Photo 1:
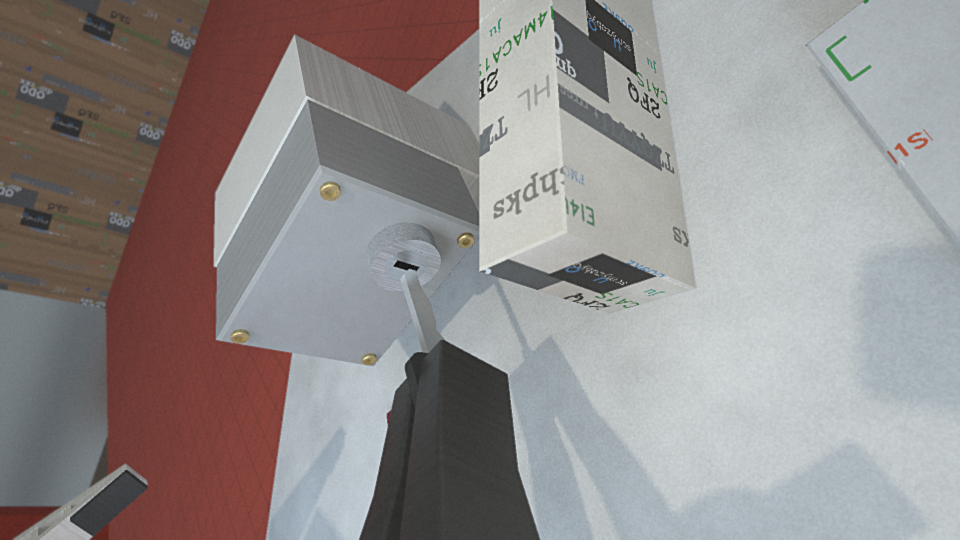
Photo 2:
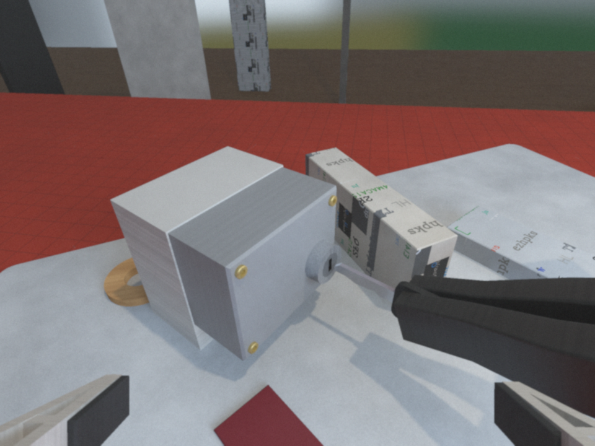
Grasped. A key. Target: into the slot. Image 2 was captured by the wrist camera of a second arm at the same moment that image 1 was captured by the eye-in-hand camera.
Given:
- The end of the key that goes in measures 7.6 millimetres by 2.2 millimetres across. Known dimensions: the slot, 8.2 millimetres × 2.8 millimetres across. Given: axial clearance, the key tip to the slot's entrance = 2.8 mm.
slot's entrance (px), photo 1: (406, 266)
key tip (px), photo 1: (410, 272)
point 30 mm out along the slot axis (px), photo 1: (429, 343)
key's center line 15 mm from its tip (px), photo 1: (422, 309)
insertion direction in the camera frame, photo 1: [-0.29, -0.69, 0.66]
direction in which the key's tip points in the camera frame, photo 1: [-0.31, -0.70, 0.65]
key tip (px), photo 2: (335, 267)
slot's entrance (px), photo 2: (330, 264)
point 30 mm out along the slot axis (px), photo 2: (383, 290)
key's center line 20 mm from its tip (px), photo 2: (370, 284)
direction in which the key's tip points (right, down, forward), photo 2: [-0.79, -0.36, 0.50]
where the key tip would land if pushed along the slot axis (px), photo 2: (330, 264)
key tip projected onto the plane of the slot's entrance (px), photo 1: (408, 265)
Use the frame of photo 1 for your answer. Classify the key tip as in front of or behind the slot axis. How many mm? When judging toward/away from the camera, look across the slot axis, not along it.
0.1 mm in front
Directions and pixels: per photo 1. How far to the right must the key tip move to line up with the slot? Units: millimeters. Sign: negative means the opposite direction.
-0.6
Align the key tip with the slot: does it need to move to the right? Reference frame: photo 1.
no
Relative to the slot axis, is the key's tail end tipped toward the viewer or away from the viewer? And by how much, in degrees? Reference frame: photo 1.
1° away
